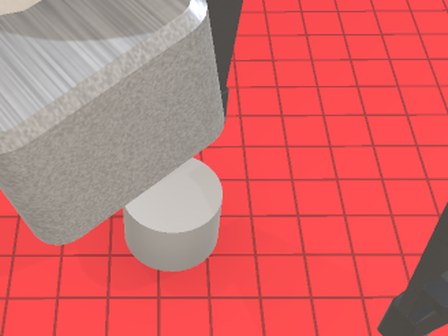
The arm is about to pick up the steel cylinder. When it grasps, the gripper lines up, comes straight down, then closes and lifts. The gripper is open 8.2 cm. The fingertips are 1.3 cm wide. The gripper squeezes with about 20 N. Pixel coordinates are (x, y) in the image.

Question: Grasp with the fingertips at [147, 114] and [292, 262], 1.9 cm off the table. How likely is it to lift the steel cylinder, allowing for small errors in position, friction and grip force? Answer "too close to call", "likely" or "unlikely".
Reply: too close to call
